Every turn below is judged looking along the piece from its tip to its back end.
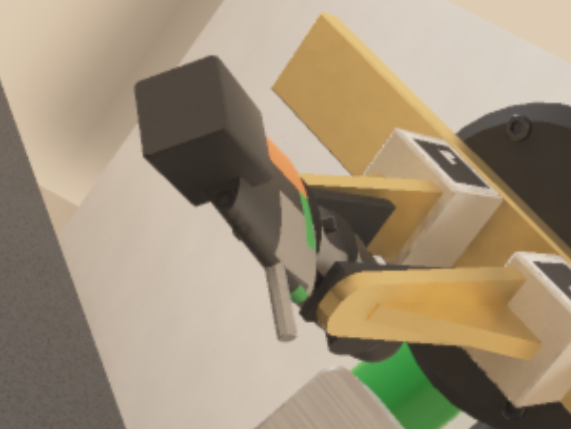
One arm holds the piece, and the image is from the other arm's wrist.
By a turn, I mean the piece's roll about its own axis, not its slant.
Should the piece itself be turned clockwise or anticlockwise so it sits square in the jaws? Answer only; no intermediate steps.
Anticlockwise
